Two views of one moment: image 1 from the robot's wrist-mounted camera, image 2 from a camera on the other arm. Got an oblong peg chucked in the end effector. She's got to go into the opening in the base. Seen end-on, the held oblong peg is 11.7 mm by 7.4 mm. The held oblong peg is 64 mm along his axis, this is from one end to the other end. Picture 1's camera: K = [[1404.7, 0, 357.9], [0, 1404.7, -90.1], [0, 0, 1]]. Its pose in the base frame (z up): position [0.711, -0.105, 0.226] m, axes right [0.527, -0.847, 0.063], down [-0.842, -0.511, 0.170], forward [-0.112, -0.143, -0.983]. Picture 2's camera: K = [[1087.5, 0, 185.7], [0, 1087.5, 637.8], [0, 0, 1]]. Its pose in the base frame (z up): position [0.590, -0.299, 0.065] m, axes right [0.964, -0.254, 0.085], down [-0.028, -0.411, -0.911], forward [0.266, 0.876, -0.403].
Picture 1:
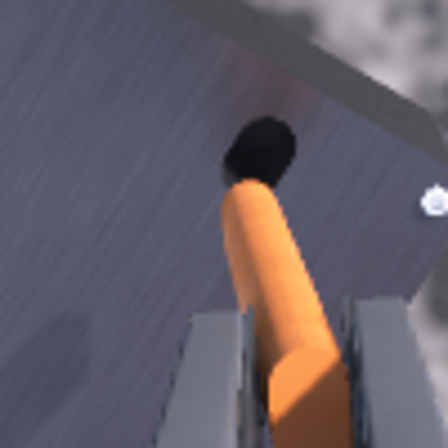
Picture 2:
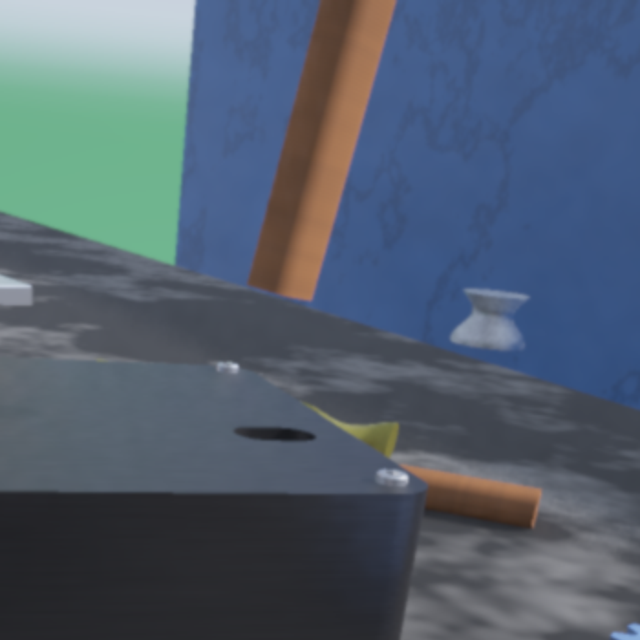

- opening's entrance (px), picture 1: [258, 158]
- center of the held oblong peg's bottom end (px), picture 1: [250, 224]
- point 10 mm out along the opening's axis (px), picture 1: [258, 182]
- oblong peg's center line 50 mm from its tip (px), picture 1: [293, 357]
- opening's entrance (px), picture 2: [274, 433]
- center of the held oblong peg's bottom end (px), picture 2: [279, 292]
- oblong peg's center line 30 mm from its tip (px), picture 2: [339, 70]
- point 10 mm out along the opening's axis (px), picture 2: [282, 368]
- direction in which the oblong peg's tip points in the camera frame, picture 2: [-0.24, 0.90, 0.37]
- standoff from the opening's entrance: 21.1 mm
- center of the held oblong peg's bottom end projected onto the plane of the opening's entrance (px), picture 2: [263, 433]
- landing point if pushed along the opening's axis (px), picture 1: [252, 168]
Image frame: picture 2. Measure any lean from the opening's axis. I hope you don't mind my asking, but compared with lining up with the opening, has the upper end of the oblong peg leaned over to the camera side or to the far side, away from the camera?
Far side
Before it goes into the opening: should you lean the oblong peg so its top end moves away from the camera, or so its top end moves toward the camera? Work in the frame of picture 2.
toward
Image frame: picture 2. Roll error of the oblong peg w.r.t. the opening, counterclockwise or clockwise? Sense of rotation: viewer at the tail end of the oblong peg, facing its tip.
counterclockwise
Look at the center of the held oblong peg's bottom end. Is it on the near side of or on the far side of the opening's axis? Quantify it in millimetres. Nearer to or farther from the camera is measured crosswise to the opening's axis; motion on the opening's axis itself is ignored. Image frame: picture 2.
near side, 0.6 mm
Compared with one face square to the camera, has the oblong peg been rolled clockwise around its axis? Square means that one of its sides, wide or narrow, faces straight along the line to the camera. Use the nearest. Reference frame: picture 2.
yes
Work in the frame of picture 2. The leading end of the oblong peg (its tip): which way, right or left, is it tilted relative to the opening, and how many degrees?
Left, 9°
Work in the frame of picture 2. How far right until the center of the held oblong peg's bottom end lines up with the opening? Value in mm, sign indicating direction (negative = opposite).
1.8
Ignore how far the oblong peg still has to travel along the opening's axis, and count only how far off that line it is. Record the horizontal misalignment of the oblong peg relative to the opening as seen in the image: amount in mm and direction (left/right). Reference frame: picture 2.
1.8 mm left
